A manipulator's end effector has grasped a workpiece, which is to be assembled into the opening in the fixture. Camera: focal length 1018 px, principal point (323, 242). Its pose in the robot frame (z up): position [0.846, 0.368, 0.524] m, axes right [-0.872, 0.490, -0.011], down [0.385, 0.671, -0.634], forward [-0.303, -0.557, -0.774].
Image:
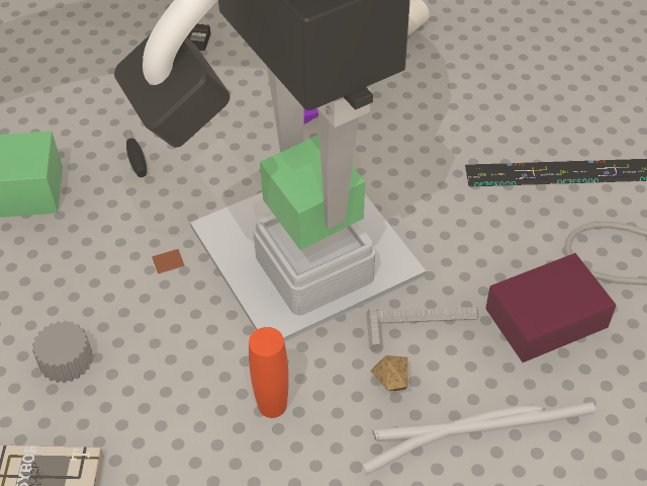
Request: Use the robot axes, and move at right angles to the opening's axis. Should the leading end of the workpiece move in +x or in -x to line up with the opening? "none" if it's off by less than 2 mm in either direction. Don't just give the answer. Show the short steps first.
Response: Move right ≈ -0.1 mm, along [-0.89, 0.46, 0.00]
Move away from the camera ≈ 3.4 mm, along [-0.46, -0.89, 0.00]
x: -0.1 × -0.89 + 3.4 × -0.46 = -1.5 mm
Answer: none
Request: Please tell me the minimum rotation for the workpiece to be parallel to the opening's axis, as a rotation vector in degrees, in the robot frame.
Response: [3, -2, 0]
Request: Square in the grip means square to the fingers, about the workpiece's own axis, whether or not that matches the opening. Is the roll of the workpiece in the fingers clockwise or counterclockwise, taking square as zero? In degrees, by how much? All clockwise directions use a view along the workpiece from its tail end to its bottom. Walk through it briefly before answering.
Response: Across its bottom, its midline runs from (281, 225) to (344, 194)
Square in the fingers, that would run from (281, 225) to (344, 194)
So it's rolled about 0°
Answer: 0°
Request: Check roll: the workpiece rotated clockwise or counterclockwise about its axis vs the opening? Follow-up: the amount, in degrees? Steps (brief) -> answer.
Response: Across its bottom, its midline runs from (281, 225) to (344, 194)
Matched to the opening, that would run from (280, 224) to (344, 195)
So it's rolled about 2° counterclockwise
Answer: Counterclockwise, 2°
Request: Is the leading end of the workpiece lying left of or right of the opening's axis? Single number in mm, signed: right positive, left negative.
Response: 0.1
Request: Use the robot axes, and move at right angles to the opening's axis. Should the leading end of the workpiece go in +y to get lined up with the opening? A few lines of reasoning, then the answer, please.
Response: Move right ≈ -0.1 mm, along [-0.89, 0.46, 0.00]
Move away from the camera ≈ 3.4 mm, along [-0.46, -0.89, 0.00]
y: -0.1 × 0.46 + 3.4 × -0.89 = -3.1 mm
Answer: No
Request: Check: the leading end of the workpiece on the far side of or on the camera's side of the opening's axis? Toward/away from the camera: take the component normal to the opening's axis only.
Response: Camera's side
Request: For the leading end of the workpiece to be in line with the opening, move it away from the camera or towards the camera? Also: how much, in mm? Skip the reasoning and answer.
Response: Away, 3.4 mm
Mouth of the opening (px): (313, 231)
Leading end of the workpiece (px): (313, 209)
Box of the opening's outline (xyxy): [263, 193, 364, 272]
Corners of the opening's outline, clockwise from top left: (263, 221), (327, 193), (364, 242), (298, 272)
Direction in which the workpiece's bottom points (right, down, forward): [0.01, 0.58, 0.81]
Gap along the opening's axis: 24.8 mm
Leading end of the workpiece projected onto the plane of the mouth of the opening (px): (313, 235)
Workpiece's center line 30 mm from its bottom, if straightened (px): (312, 175)
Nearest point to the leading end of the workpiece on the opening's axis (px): (312, 205)
